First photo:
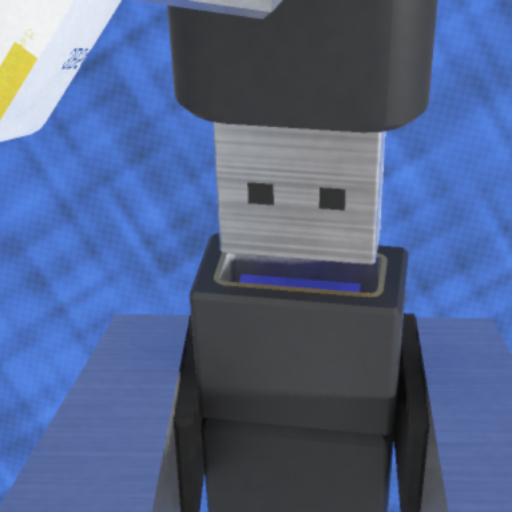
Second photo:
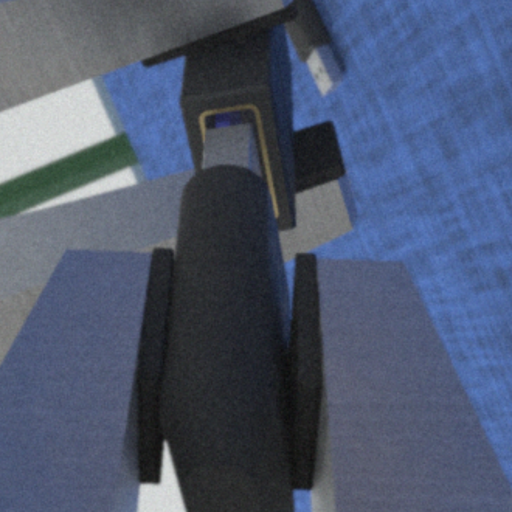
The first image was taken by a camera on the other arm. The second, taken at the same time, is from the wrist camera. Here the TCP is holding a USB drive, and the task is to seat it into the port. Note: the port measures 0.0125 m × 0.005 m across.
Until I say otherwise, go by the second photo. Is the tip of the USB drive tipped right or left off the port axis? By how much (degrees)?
0°
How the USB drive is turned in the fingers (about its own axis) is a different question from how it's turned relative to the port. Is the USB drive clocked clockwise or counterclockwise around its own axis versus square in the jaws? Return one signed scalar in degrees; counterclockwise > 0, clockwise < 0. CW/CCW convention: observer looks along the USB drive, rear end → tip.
12
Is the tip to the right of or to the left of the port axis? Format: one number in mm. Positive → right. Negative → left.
0.0
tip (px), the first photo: (300, 244)
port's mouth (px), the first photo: (301, 269)
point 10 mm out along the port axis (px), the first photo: (301, 157)
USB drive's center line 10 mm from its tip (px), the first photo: (300, 128)
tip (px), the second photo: (239, 179)
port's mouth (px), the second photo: (239, 167)
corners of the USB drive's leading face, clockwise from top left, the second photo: (204, 128), (251, 121), (271, 228), (227, 234)
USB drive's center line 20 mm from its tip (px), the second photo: (234, 300)
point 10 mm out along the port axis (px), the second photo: (237, 222)
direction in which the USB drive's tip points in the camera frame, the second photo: [0.04, -0.61, 0.79]
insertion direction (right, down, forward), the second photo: [0.04, -0.61, 0.79]
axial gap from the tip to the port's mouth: 2.4 mm
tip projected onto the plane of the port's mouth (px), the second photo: (239, 167)
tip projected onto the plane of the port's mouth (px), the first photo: (300, 269)
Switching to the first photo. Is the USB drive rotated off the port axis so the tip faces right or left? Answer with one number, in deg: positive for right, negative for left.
0
